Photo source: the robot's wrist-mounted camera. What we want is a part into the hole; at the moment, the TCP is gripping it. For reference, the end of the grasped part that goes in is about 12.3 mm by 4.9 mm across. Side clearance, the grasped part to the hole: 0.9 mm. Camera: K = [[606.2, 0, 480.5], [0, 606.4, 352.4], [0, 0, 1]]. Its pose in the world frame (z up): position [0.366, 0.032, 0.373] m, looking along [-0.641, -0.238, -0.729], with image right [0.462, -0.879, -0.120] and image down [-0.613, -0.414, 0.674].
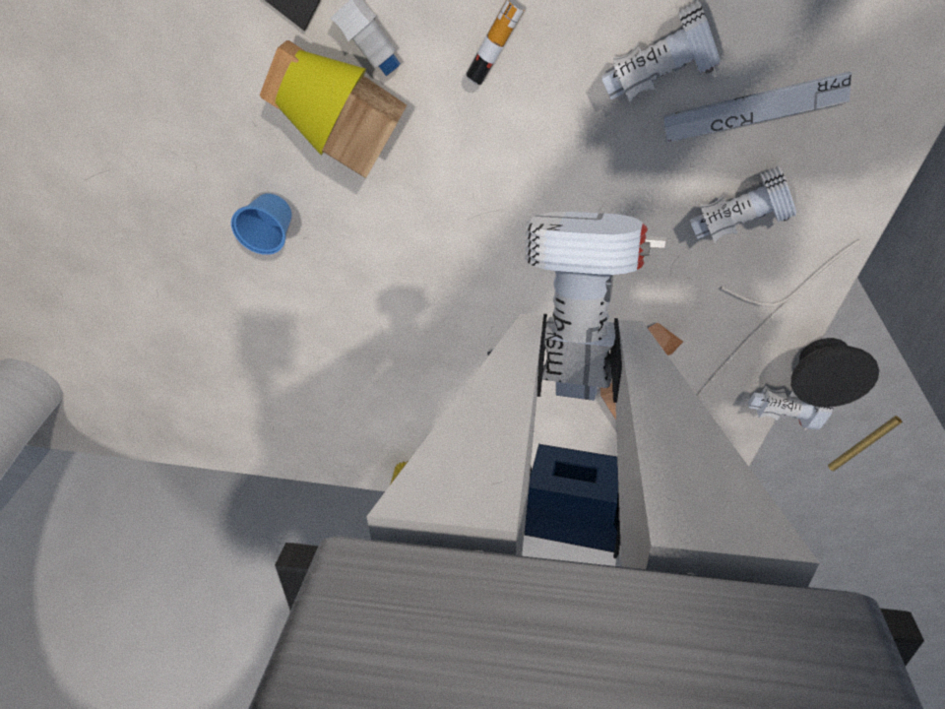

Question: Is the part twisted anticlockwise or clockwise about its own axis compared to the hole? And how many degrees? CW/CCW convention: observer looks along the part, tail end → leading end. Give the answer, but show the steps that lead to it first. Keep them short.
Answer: Across its leading end, its midline runs from (557, 391) to (594, 396)
Matched to the hole, that would run from (557, 392) to (594, 396)
So it's rolled about 2° clockwise
Final answer: 2 deg clockwise

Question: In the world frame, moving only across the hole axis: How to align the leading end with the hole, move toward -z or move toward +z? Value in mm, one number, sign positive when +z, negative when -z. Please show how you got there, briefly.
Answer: Move to the right ≈ 2.3 mm, along [0.50, -0.86, 0.07]
Move away from the viewer ≈ -3.8 mm, along [-0.10, -0.14, -0.99]
z: 2.3 × 0.07 + -3.8 × -0.99 = 3.9 mm
Final answer: 3.9

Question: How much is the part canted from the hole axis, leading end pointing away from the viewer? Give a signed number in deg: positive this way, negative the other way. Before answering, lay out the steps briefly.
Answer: If it were straight, the part would be seen about 53° from end-on
It's seen about 58° from end-on
Its tail end leans 58 - 53 = 5° away from the viewer, so its leading end points toward the viewer
Final answer: -5

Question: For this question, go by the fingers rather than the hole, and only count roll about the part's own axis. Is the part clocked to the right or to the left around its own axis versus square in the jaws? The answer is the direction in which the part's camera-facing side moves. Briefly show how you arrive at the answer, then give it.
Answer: Across its leading end, its midline runs from (557, 391) to (594, 396)
Square in the fingers, that would run from (557, 393) to (594, 395)
So it's rolled about 9° to the left
Final answer: Left

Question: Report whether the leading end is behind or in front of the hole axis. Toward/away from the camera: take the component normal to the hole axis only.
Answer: Behind

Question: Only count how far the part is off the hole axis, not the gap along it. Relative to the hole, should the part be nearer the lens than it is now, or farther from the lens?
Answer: Nearer

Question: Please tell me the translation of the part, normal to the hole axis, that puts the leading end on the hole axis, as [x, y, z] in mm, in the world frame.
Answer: [1.5, -1.5, 3.9]

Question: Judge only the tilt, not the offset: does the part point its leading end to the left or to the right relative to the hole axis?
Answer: Right

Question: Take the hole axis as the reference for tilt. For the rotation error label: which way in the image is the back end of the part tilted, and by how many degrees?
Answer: Left, 2°

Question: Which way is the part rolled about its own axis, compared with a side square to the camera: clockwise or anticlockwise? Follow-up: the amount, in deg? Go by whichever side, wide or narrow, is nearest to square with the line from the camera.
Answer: 7 deg clockwise

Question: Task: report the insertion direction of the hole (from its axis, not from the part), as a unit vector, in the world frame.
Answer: [-0.86, -0.49, 0.15]

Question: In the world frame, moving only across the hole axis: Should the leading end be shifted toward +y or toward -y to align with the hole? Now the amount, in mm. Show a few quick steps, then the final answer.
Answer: Move to the right ≈ 2.3 mm, along [0.50, -0.86, 0.07]
Move away from the viewer ≈ -3.8 mm, along [-0.10, -0.14, -0.99]
y: 2.3 × -0.86 + -3.8 × -0.14 = -1.4 mm
Final answer: 1.4 mm -y
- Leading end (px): (576, 394)
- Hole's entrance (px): (575, 471)
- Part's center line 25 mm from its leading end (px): (580, 322)
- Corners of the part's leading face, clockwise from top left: (559, 388), (595, 392), (593, 400), (556, 395)
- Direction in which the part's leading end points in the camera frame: [0.03, 0.88, 0.48]
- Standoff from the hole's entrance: 29.5 mm
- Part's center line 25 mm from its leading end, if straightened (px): (582, 326)
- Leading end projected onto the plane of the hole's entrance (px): (569, 462)
